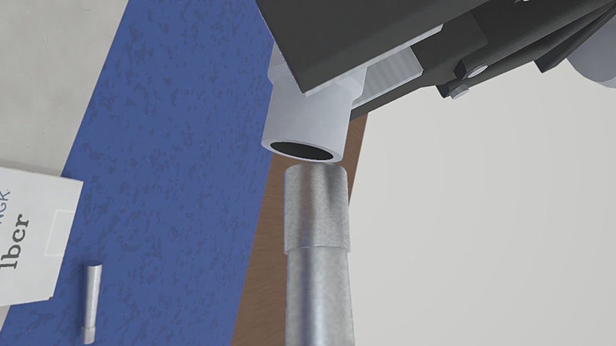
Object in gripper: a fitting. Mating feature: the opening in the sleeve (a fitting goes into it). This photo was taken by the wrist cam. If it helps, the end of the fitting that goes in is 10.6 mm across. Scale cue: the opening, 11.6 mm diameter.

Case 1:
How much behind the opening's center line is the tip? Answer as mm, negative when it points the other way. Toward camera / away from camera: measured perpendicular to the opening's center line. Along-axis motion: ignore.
-5

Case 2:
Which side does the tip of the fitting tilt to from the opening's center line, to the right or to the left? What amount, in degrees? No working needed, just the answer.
Left, 11°

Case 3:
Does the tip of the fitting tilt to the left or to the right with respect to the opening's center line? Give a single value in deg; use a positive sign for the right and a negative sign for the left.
-11

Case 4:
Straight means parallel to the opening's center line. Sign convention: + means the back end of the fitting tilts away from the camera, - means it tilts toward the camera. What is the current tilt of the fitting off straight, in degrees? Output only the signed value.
-9

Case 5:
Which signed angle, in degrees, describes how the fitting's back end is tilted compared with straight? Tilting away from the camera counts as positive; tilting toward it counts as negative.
-9°
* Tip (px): (315, 172)
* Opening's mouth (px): (301, 151)
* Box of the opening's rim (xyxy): [270, 141, 333, 160]
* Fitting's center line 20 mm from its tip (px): (318, 295)
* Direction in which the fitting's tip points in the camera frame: [-0.02, -0.95, 0.32]
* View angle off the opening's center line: 77°
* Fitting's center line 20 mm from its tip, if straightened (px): (292, 292)
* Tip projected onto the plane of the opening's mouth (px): (319, 148)
